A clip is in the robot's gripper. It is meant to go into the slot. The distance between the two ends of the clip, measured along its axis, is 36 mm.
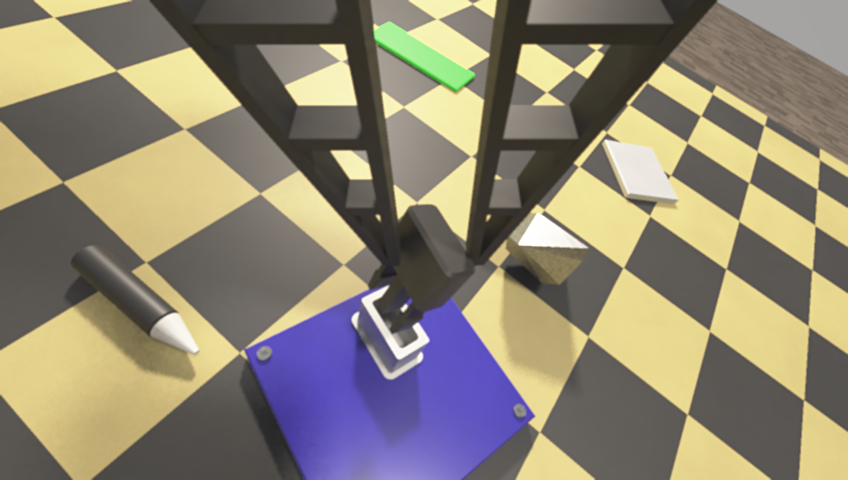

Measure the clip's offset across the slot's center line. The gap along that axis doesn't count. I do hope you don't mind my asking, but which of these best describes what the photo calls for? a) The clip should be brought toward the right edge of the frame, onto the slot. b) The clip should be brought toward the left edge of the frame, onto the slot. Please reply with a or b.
a
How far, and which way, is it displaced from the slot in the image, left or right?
3.7 mm left
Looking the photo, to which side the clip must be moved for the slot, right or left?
Right
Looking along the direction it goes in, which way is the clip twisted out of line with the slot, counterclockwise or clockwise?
It's twisted 6.1° clockwise out of line.
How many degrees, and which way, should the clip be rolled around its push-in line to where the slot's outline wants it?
6.1° counterclockwise.
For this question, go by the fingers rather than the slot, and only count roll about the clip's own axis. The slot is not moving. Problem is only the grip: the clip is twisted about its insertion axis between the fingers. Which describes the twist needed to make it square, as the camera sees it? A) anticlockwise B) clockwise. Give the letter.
B
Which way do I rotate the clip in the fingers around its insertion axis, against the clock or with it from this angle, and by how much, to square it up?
With the clock, 32.5°
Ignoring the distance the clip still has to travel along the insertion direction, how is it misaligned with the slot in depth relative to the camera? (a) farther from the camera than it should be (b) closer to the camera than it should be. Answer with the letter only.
b
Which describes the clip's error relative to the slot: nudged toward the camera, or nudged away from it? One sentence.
It's nudged toward the camera.
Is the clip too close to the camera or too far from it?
Too close
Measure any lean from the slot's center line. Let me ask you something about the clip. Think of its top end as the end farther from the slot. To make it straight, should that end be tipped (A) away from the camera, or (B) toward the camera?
B
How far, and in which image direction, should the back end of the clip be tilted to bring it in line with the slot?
9.8° to the left
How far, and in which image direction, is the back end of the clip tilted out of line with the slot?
9.8° to the right
